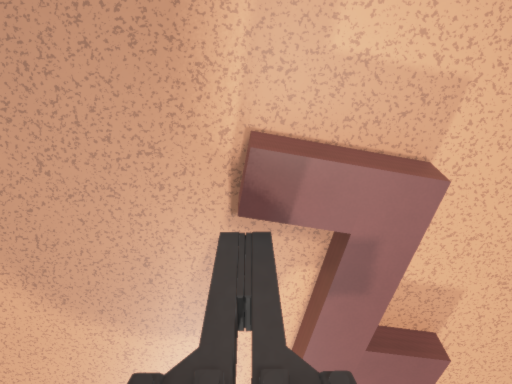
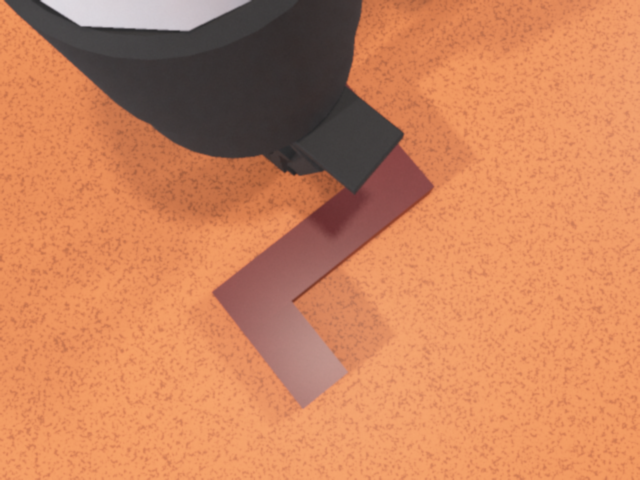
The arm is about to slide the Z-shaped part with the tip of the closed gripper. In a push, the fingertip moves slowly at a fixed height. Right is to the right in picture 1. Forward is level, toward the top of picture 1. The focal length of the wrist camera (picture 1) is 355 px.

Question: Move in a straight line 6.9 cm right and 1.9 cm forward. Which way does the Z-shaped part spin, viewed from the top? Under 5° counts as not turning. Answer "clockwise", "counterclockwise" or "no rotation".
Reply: clockwise
